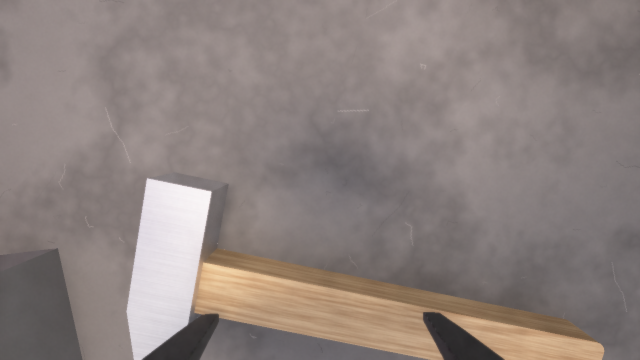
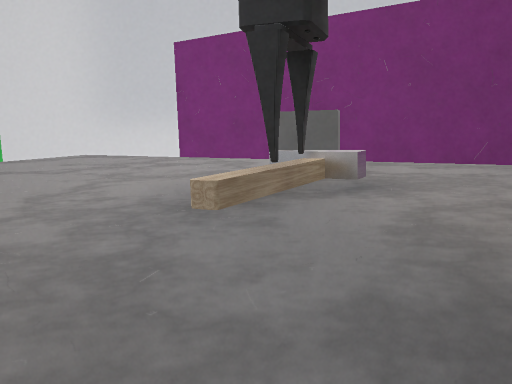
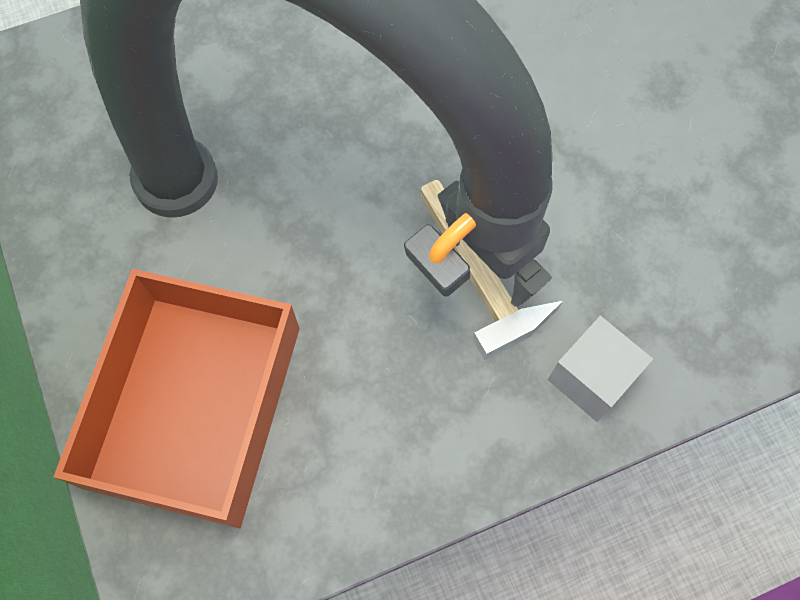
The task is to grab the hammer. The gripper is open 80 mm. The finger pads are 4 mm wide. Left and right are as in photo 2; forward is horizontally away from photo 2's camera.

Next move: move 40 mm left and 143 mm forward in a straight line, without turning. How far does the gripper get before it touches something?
About 7 mm
